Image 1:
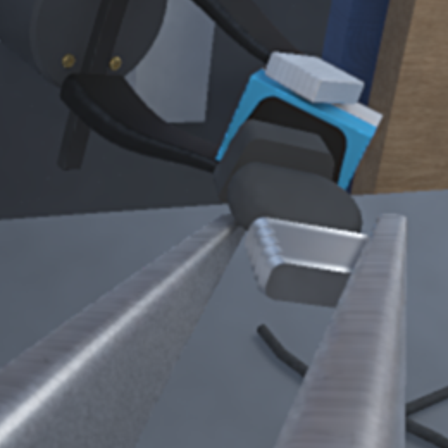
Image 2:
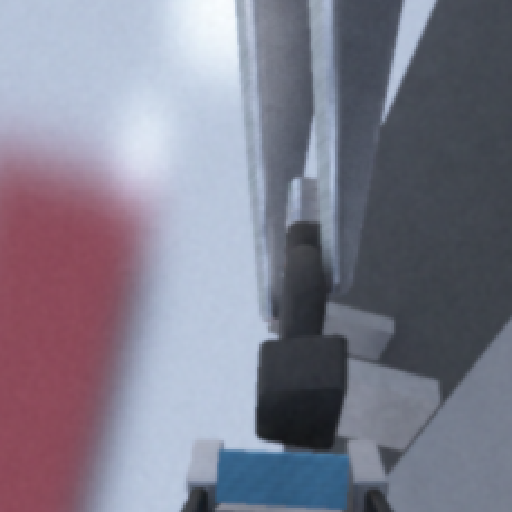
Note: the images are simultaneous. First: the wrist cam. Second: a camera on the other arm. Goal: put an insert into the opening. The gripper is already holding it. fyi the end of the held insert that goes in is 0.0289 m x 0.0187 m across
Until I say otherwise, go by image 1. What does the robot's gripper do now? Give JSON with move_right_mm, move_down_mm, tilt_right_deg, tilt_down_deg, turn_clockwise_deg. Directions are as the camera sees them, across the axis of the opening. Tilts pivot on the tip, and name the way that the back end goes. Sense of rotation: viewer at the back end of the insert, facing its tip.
{"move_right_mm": 3.4, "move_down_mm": -0.3, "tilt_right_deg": -24, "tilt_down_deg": -11, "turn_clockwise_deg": 5}
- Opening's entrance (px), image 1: (291, 148)
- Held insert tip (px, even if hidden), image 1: (272, 157)
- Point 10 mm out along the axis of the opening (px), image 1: (282, 159)
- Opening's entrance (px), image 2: (288, 453)
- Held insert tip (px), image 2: (297, 419)
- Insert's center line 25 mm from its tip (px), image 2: (301, 328)
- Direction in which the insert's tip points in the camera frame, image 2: [-0.04, 0.88, -0.48]
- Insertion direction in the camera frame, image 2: [-0.05, 1.00, -0.04]
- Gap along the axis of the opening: 7.4 mm
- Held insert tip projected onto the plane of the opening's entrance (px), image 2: (296, 453)
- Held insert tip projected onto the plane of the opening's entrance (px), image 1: (279, 149)
